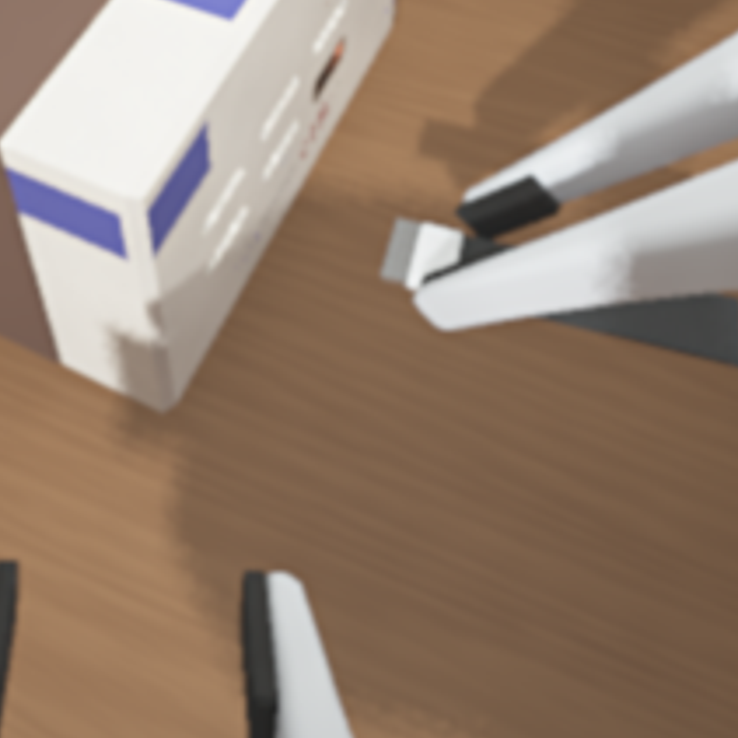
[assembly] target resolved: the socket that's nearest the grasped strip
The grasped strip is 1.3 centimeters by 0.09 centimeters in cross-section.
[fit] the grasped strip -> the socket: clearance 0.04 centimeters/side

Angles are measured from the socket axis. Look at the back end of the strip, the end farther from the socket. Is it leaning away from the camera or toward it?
Away

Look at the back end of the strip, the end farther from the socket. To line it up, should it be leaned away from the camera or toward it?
Toward it

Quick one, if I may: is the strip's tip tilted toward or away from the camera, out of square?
Toward

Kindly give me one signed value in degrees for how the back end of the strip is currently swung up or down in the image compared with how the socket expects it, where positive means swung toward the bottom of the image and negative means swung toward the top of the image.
-8°

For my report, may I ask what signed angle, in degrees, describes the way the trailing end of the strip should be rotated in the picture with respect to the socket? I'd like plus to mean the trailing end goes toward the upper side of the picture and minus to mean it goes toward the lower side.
-8°

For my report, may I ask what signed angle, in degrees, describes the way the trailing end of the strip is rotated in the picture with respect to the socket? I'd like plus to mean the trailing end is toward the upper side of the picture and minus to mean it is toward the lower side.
+8°

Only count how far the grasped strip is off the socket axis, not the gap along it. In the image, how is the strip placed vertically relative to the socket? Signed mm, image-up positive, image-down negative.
+2.4 mm

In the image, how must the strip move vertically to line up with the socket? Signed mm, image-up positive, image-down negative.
-2.4 mm
